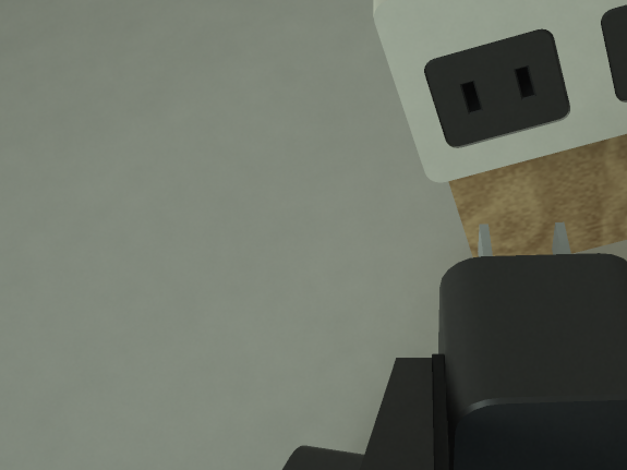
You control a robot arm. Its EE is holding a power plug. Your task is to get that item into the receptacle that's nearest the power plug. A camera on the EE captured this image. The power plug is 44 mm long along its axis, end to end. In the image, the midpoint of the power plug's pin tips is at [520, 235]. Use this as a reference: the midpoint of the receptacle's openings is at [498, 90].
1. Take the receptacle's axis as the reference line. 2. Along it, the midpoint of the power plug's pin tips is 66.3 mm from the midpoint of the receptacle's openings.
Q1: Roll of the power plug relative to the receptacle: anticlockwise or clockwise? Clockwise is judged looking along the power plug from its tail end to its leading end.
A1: clockwise
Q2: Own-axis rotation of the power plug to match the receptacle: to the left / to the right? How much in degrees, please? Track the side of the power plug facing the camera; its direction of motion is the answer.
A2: left, 16°
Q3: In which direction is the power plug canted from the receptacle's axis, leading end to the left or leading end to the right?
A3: right
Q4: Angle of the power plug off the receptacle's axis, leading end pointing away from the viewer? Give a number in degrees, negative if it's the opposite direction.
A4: -9
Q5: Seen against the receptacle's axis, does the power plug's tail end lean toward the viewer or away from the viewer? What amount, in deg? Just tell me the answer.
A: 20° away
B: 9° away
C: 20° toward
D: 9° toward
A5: B
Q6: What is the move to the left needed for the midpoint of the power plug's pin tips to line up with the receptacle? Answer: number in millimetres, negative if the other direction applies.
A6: -2.3
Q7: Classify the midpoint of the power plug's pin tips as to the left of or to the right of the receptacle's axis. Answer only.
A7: left
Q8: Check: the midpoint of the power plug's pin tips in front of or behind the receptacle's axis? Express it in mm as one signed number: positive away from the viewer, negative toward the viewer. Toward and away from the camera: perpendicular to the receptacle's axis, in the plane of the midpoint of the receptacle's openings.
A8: -6.9
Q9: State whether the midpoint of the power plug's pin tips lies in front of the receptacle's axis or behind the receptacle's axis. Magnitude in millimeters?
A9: in front, 6.9 mm
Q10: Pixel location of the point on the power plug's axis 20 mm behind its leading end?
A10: [535, 325]
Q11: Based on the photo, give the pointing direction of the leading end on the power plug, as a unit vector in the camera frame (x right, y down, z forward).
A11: [-0.04, -0.64, 0.77]
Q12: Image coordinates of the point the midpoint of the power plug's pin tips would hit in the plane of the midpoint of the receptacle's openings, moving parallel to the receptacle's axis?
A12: [482, 66]
